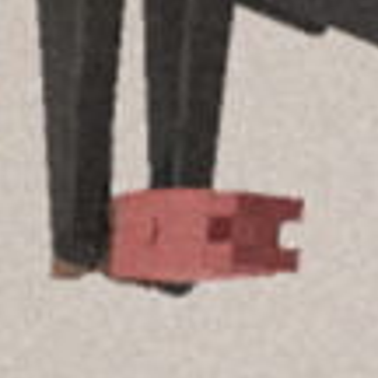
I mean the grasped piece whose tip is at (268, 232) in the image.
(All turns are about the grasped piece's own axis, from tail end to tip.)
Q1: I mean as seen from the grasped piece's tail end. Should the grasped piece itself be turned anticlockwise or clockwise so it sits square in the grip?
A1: Anticlockwise
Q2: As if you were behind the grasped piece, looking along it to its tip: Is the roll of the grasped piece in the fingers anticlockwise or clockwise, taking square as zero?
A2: Clockwise
